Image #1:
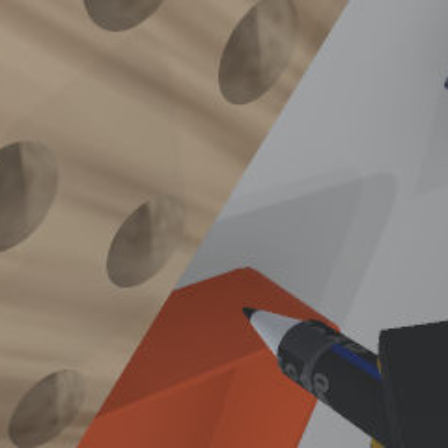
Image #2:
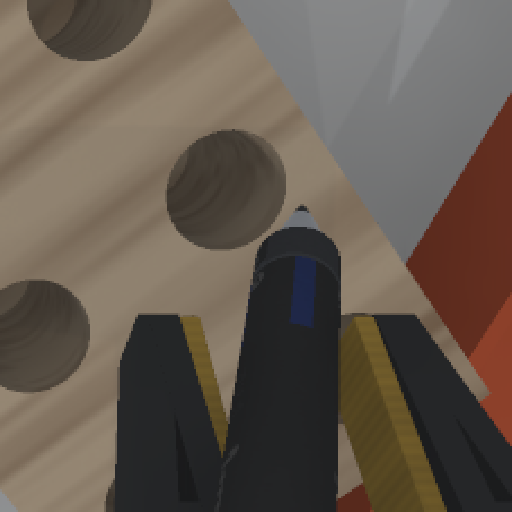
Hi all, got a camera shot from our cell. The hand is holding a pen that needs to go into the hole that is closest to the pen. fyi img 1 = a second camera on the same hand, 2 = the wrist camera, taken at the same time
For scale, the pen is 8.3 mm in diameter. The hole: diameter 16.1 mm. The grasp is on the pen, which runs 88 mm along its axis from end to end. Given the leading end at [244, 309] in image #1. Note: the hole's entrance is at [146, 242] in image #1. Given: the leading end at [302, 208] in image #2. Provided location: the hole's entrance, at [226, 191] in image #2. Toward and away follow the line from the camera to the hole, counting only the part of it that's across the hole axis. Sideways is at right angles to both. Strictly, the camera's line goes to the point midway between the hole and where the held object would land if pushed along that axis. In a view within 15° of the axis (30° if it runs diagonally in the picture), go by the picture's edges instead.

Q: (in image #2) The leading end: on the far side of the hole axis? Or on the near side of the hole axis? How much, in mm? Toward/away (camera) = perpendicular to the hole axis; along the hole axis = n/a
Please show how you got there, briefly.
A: Image #2: leading end at [302, 208], hole at [226, 191]
Image #1: leading end at [244, 309], hole at [146, 242]
Let g be the gap along the axis, d the offset away from image #2's camera, and s the offset downward in image #2
s ≈ -1.7 mm
In image #2 it looks 8.4 mm out along the axis: 0.4 g + 0.92 d + 0.01 s = 8.4
In image #1 it looks 17.1 mm out along the axis: 0.82 g + 0.36 d - 0.44 s = 17.1
Solving: g = 19.7 mm, d = 0.6 mm
So: Far side, 0.6 mm
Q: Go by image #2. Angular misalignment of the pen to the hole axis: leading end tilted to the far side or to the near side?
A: Far side
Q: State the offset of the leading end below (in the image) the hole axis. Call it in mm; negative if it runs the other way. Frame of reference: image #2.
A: -1.7
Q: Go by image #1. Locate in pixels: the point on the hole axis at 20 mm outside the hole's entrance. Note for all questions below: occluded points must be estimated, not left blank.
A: [240, 310]
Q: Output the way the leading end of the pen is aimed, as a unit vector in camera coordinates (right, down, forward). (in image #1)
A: [-0.29, -0.38, 0.88]
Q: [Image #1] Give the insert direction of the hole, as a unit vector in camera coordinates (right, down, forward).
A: [-0.59, -0.56, 0.58]
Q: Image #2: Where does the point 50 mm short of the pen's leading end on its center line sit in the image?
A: [282, 427]
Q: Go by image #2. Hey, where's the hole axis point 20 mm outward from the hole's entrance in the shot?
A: [292, 220]
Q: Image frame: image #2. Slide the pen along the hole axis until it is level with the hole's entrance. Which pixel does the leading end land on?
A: [236, 181]
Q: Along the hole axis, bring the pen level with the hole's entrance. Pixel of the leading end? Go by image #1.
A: [153, 243]
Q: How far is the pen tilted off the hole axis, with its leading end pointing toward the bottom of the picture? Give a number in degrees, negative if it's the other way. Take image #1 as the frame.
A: 1
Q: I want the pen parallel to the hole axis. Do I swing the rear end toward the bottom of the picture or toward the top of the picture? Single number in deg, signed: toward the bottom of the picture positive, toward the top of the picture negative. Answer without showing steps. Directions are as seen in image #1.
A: 1
